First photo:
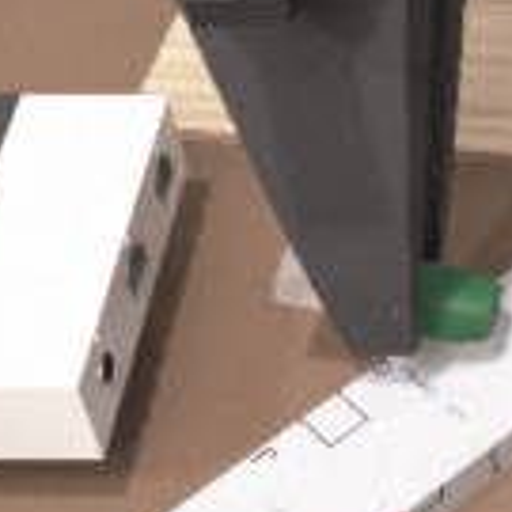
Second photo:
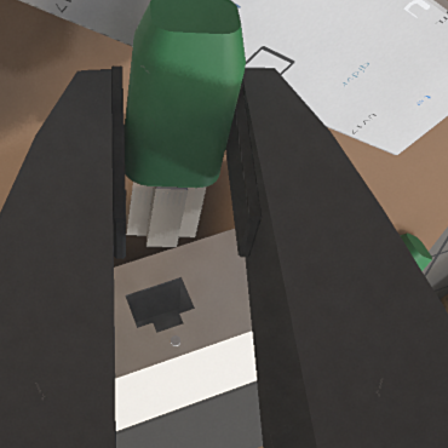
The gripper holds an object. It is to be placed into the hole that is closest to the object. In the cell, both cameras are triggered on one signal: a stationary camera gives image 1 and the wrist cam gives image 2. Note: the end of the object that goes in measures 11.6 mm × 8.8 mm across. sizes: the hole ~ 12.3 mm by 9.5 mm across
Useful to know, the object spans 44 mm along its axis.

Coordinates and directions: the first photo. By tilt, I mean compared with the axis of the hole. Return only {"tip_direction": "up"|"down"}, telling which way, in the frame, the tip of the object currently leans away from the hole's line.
{"tip_direction": "up"}
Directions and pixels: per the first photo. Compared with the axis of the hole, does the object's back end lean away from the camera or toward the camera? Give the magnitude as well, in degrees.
toward, 1 degree
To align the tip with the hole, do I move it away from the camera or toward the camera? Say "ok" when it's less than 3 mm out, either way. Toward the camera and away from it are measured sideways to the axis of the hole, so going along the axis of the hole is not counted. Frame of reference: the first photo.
ok
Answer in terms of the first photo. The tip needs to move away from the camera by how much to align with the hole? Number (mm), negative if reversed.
-1
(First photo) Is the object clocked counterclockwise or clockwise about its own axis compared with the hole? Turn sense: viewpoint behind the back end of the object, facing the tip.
clockwise
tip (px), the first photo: [284, 273]
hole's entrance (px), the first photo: [137, 270]
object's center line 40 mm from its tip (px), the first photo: [474, 308]
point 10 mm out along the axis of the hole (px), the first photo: [185, 270]
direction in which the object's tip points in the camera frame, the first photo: [-0.98, -0.17, 0.09]
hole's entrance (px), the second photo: [159, 301]
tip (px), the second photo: [159, 221]
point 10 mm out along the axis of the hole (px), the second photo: [160, 279]
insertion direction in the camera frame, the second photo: [0.04, 0.64, 0.77]
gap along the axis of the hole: 30 mm
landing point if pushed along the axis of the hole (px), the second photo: [158, 298]
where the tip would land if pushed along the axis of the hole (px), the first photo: [138, 273]
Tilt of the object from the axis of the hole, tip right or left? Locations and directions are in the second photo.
left
